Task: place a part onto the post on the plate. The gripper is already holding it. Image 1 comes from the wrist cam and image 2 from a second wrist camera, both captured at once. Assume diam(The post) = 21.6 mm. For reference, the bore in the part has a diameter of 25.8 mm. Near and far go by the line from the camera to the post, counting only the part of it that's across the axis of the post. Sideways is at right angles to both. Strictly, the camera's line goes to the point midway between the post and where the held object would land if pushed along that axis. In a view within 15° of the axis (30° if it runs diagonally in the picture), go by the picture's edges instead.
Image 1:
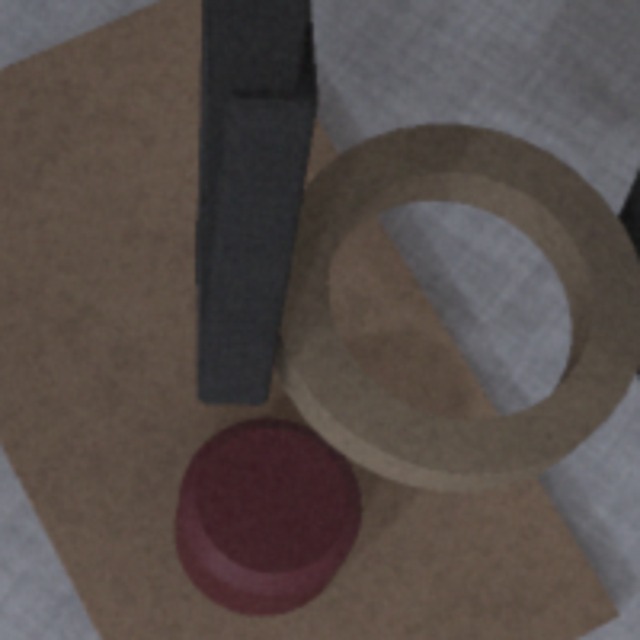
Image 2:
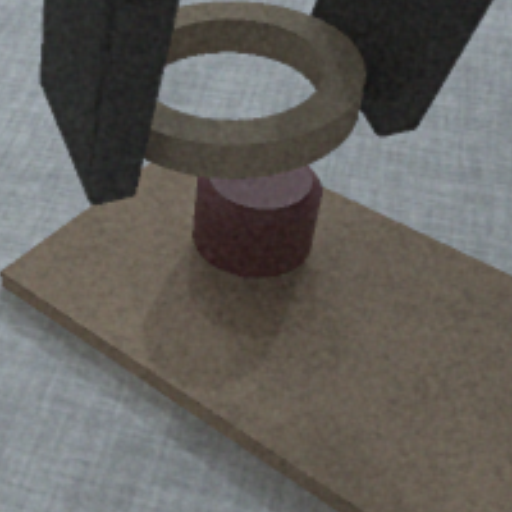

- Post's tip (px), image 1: [272, 499]
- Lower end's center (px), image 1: [445, 317]
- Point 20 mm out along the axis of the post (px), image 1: [294, 443]
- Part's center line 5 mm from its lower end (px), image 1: [459, 296]
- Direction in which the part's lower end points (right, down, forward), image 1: [-0.07, 0.26, 0.96]
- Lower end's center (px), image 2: [227, 100]
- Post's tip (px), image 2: [260, 176]
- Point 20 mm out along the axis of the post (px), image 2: [274, 77]
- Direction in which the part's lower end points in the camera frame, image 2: [0.09, 0.73, 0.68]
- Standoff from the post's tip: 26 mm
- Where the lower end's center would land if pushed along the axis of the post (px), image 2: [212, 236]
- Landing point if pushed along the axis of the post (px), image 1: [393, 409]
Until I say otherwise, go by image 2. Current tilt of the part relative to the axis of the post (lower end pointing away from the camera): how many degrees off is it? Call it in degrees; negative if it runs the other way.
1
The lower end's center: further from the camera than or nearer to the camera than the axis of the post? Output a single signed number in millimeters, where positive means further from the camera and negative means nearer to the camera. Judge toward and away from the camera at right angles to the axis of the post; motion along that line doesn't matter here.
-17
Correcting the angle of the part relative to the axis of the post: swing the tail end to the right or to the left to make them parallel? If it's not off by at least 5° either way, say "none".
none
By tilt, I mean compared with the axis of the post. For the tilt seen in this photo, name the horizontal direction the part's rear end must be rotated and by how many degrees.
Right, 2°
